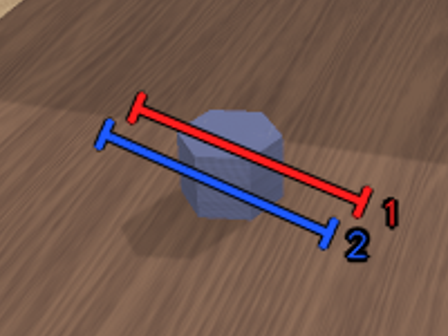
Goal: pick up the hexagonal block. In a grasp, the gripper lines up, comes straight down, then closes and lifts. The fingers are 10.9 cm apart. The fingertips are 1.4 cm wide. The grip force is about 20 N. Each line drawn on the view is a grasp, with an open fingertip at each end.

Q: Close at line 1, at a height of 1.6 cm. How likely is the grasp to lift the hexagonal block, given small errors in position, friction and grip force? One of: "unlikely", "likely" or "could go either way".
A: likely
